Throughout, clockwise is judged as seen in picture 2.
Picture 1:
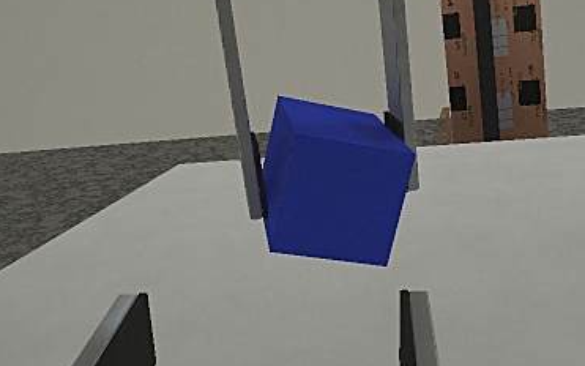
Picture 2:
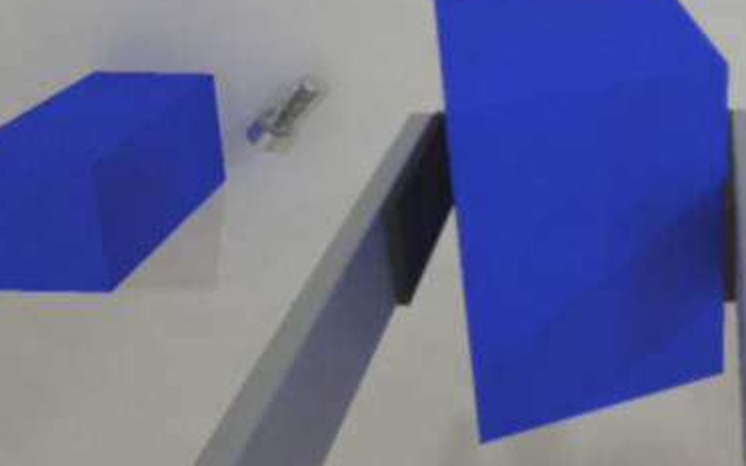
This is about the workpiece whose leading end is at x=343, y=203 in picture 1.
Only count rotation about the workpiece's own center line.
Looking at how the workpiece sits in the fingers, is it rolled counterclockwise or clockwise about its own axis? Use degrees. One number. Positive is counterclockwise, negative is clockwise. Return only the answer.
19
